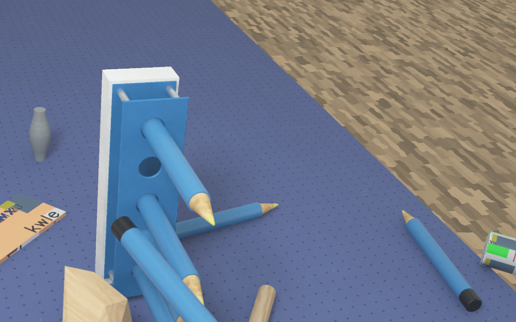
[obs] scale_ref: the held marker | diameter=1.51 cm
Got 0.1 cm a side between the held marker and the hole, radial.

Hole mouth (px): (150, 167)
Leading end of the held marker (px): (120, 224)
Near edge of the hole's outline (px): (146, 158)
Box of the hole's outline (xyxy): [138, 157, 161, 177]
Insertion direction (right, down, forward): [-0.40, -0.50, 0.77]
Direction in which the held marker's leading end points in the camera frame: [-0.59, -0.54, 0.60]
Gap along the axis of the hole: 37.2 mm
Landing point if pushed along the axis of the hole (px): (106, 195)
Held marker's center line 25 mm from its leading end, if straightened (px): (130, 246)
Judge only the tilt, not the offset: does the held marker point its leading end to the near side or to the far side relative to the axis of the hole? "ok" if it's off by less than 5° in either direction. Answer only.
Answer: Near side
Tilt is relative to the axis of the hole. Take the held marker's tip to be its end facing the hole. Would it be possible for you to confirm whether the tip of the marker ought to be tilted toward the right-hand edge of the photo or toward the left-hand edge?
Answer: It ought to be tilted toward the right-hand edge.
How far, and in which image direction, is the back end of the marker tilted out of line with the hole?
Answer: 10° to the right
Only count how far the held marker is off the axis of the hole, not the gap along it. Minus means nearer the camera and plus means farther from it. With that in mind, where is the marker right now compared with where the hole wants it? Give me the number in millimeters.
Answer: +3.9 mm
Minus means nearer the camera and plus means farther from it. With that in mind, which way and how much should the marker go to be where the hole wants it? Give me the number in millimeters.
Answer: -3.9 mm
